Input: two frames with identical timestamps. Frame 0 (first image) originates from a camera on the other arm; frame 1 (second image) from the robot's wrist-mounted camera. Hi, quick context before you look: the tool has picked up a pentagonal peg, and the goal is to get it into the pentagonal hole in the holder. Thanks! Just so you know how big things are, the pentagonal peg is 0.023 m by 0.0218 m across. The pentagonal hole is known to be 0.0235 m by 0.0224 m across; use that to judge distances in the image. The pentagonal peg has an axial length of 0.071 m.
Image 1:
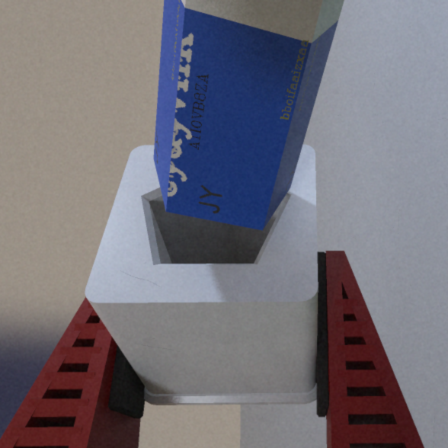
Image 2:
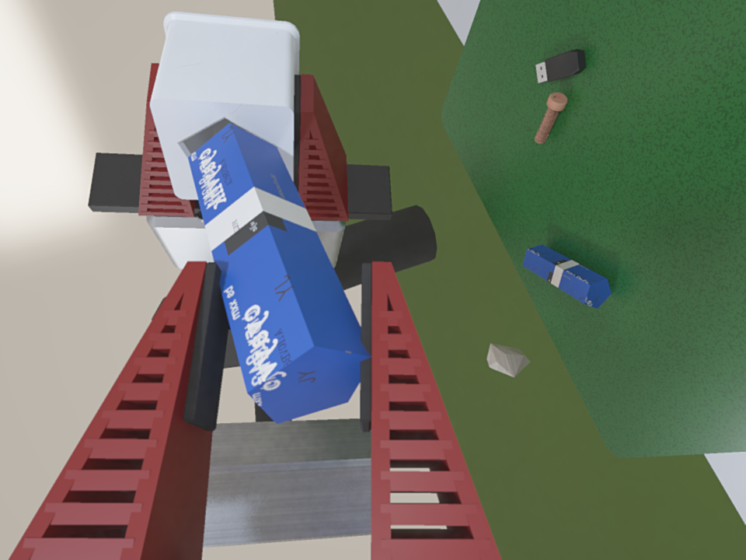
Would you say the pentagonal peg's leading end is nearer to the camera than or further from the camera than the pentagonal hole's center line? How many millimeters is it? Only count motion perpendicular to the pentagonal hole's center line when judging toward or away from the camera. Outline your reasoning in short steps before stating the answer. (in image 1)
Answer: Image 1: leading end at (221, 185), pentagonal hole at (213, 212)
Image 2: leading end at (235, 164), pentagonal hole at (229, 157)
Let g be the gap along the axis, d the offset away from image 1's camera, and s the offset to the right in image 1
s ≈ 2.3 mm
In image 1 it looks 4.0 mm out along the axis: 0.71 g + 0.7 d - 0.01 s = 4.0
In image 2 it looks 1.6 mm out along the axis: 0.7 g - 0.65 d - 0.29 s = 1.6
Solving: g = 4.4 mm, d = 1.3 mm
Final answer: 1.3 mm further
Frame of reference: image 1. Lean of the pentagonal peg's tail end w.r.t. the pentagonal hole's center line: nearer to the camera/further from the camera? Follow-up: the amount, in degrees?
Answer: 7° further
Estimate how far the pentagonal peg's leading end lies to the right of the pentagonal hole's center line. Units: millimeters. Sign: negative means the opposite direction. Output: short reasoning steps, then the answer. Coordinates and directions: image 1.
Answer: Leading end at (221, 185), pentagonal hole at (213, 212)
Gap along the axis ≈ 4.5 mm
Pushed straight in, it lands at (225, 205)
Its miss has a component of 13.6 px to the right
Scale that way ≈ 6.01 px/mm
Offset = 13.6 / 6.01 = 2.3 mm
Final answer: 2.3
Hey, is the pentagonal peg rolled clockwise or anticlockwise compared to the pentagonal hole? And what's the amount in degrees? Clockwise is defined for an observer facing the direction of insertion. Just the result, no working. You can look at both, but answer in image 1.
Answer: 0°
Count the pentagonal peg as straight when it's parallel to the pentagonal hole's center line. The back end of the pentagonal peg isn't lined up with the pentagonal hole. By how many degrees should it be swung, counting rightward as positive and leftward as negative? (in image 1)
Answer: -18°
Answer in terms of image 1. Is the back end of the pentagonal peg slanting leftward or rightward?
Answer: It slants rightward.
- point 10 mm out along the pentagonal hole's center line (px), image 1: (202, 166)
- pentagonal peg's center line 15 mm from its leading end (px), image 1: (237, 97)
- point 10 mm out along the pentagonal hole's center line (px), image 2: (226, 184)
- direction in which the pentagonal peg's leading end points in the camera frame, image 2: [-0.37, -0.70, 0.62]
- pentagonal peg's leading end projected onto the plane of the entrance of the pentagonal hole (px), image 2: (236, 152)
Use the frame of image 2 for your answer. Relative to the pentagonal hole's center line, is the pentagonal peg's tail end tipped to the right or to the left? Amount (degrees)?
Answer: 14° right
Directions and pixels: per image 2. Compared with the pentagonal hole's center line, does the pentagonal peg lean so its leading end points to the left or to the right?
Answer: left
